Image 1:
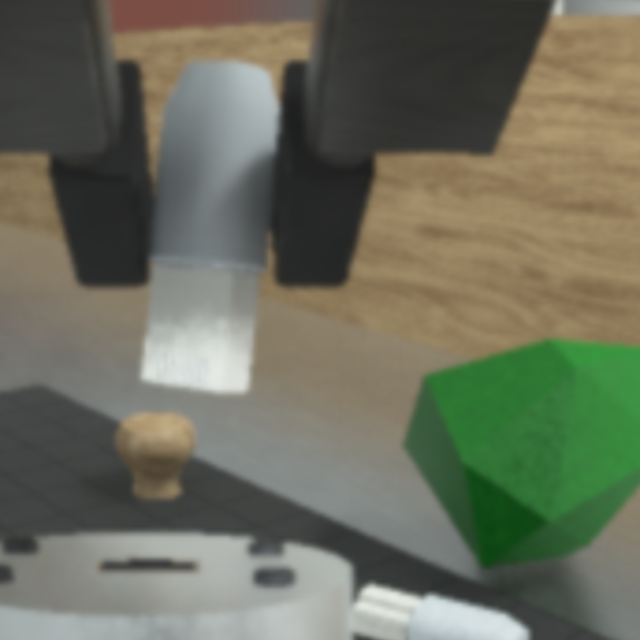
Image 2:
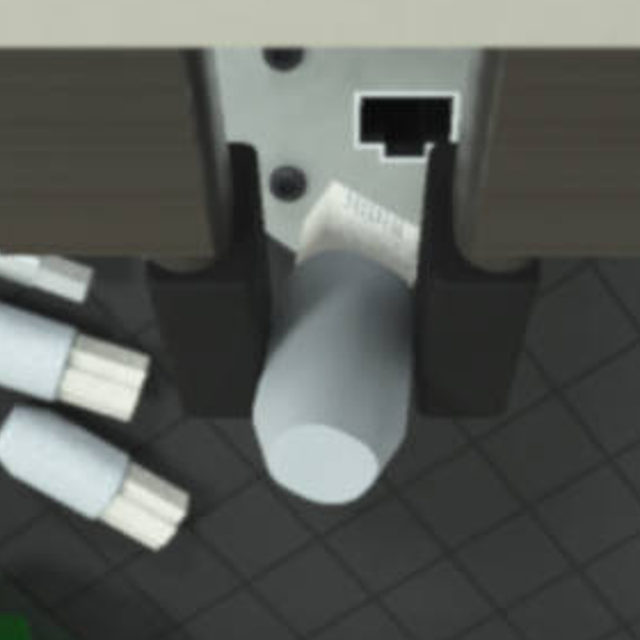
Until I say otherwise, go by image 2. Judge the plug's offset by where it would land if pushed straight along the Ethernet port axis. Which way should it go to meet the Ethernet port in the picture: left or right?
Right
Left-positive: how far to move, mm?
-5.9 mm
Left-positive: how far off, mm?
5.9 mm
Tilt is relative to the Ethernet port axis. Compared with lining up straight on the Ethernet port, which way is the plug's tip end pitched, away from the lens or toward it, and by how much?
Away from the lens, 3°
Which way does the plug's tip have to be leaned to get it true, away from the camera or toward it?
Toward
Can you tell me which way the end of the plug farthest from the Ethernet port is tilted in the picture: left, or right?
Left
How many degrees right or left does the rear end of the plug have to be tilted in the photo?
6° right.
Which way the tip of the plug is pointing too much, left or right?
It points too much to the right.
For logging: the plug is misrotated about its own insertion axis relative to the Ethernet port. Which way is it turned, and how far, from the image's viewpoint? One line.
clockwise 31 degrees
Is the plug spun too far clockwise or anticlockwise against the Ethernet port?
clockwise
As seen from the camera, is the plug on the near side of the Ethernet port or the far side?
near
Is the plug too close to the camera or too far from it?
Too close
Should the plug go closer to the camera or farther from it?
Farther
